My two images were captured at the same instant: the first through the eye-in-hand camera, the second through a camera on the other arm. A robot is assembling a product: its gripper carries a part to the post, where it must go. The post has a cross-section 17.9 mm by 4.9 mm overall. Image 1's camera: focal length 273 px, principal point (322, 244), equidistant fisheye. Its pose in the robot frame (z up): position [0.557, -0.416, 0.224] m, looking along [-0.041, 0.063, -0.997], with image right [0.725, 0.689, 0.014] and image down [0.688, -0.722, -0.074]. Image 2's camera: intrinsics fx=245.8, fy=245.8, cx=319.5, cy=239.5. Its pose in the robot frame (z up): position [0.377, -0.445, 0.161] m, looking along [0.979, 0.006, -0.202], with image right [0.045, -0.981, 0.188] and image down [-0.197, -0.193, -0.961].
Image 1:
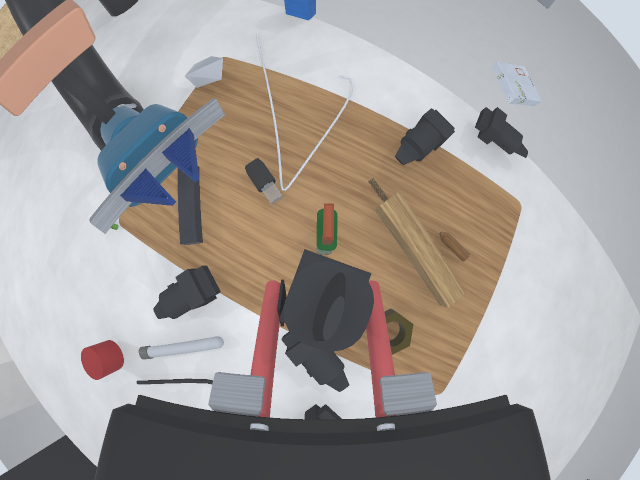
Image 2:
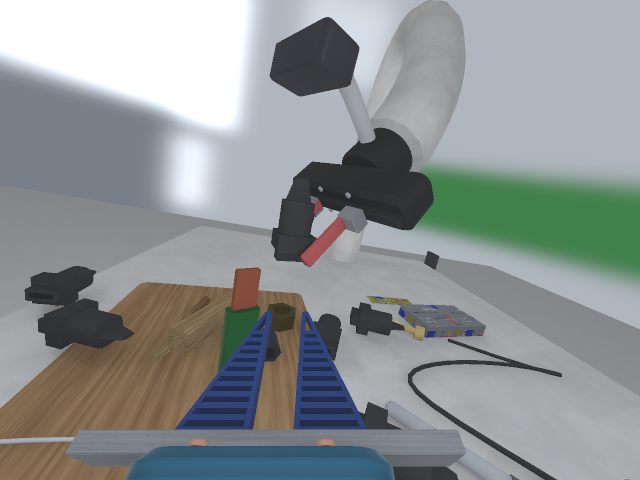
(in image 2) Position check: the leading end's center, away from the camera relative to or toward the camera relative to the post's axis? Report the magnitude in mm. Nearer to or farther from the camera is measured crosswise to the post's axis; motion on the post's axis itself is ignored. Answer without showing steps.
15.4 mm away

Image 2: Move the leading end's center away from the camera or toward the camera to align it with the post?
toward

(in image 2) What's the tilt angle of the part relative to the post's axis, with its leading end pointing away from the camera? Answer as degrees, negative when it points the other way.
-1

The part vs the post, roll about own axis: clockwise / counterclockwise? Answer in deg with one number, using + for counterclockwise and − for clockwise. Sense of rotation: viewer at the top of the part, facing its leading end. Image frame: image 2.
-19

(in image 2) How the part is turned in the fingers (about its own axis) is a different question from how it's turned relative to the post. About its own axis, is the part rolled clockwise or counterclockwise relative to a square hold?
clockwise

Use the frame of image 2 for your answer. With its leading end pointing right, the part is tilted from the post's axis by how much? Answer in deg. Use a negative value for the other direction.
1
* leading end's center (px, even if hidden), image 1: (323, 292)
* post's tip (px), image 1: (328, 220)
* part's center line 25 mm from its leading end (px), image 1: (325, 298)
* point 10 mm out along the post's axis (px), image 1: (329, 217)
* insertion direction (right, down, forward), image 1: [-0.01, 0.07, 1.00]
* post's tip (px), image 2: (248, 268)
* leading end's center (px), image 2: (290, 259)
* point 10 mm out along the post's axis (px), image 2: (250, 255)
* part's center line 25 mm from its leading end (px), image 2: (294, 229)
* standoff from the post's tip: 6.5 mm
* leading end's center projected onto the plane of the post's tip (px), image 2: (288, 266)
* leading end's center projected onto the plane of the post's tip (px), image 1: (322, 290)

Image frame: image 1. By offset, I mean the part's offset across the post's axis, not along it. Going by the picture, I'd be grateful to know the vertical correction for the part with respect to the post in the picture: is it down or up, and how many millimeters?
Up, 33.3 mm

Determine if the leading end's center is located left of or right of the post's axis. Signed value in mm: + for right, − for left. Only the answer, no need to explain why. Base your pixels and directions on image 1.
-2.9
